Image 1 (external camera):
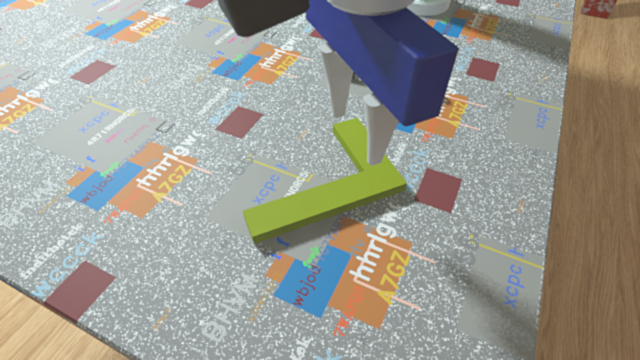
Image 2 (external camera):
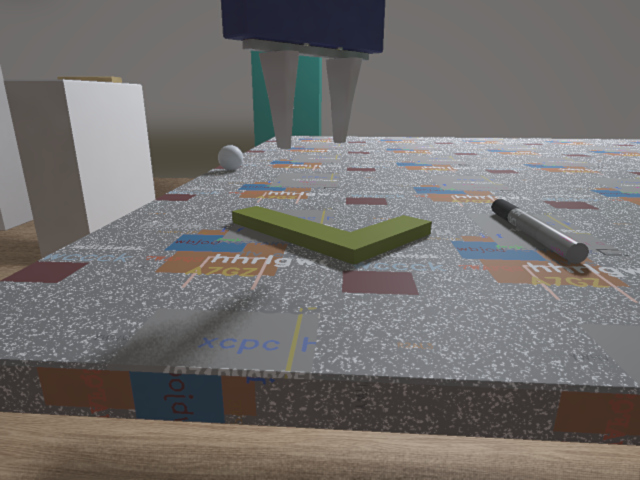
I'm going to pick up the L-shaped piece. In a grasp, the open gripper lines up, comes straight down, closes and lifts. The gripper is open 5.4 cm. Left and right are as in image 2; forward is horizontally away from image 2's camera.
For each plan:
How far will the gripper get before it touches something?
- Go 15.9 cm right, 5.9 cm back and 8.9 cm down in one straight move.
About 17.1 cm
